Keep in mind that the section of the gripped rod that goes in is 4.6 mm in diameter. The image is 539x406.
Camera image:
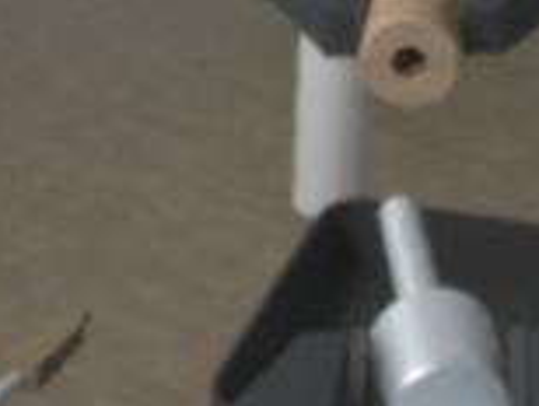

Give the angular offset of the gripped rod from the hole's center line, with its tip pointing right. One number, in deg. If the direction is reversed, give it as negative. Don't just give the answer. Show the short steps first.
Tip at [399, 212]
30 mm back along its center line: [445, 400]
If it were straight, that would be at [379, 397]
The difference has a component of 65.7 px right
At about 10.47 px/mm, that's 65.7 / 10.47 = 6.3 mm
Its rear end leans asin(6.3 / 30) = 12° that way, so its tip points left
Final answer: -12

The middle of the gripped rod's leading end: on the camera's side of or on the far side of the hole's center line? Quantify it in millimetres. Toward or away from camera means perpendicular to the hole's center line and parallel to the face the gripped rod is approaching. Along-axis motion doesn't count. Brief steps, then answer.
Tip at [399, 212], hole at [409, 63]
Gap along the axis ≈ 29.0 mm
Pushed straight in, it lands at [411, 94]
Its miss has a component of 30.4 px away from the camera
Scale that way ≈ 6.21 px/mm
Offset = 30.4 / 6.21 = 4.9 mm
Final answer: far side, 4.9 mm

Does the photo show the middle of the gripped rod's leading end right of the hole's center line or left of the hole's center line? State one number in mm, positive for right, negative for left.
+0.7

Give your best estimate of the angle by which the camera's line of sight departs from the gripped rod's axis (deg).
37°
